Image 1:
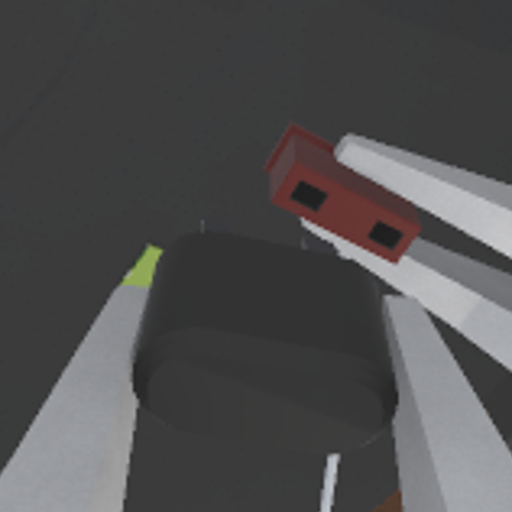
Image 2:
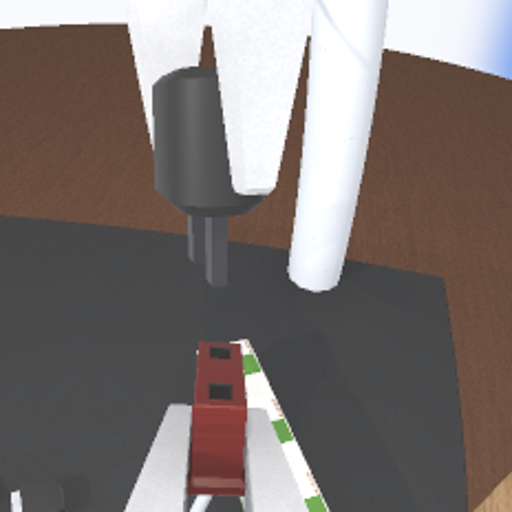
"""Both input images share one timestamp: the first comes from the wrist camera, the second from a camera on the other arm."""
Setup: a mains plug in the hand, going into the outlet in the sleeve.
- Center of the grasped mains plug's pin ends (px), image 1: (267, 234)
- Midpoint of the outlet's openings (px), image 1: (347, 216)
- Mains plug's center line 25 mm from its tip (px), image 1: (266, 304)
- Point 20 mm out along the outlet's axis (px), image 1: (355, 255)
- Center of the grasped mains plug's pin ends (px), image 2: (206, 271)
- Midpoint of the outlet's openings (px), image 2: (220, 370)
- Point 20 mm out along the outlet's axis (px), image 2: (225, 294)
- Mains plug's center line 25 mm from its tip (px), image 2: (205, 179)
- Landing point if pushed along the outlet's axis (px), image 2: (203, 339)
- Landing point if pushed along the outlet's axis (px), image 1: (267, 196)
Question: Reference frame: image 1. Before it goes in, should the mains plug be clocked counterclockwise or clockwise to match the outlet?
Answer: clockwise
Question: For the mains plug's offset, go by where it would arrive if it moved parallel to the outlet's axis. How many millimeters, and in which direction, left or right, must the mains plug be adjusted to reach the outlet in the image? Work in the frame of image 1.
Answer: 19 mm, right
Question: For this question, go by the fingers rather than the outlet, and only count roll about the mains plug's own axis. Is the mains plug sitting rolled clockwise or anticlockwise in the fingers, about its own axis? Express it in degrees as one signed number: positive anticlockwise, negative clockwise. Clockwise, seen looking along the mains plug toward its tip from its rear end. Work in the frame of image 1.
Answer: -11
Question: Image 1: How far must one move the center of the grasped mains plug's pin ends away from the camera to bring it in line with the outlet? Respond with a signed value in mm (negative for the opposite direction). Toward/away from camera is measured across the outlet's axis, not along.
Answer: 7
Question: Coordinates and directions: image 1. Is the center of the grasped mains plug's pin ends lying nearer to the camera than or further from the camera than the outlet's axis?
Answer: Nearer
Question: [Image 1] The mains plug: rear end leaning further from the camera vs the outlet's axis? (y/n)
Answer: Yes
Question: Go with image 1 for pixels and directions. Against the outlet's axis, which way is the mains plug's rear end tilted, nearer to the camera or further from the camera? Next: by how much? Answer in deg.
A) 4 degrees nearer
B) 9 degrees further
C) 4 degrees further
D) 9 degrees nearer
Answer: C
